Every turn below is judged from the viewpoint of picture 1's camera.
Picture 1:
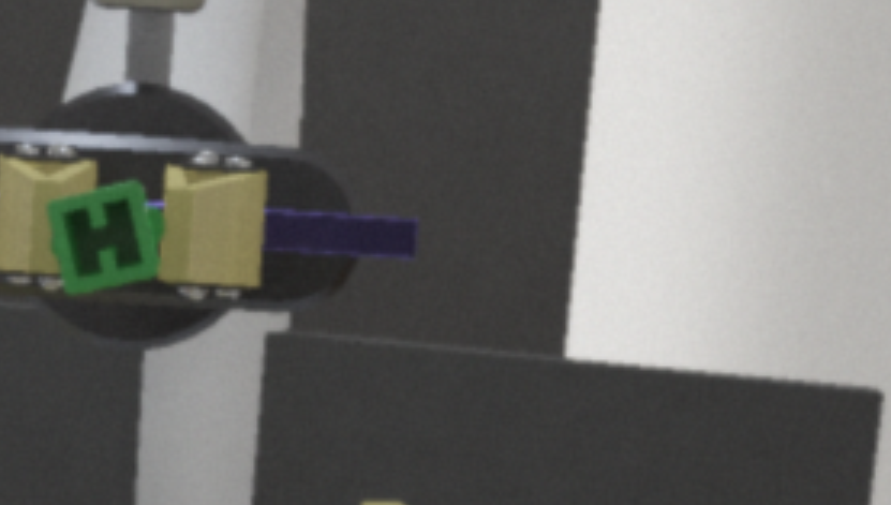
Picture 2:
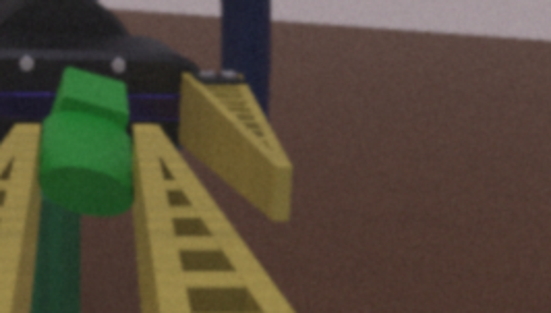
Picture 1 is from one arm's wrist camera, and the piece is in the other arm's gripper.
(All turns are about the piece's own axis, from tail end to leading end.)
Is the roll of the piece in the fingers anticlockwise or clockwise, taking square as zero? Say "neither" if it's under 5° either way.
Anticlockwise
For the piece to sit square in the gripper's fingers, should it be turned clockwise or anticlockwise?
Clockwise
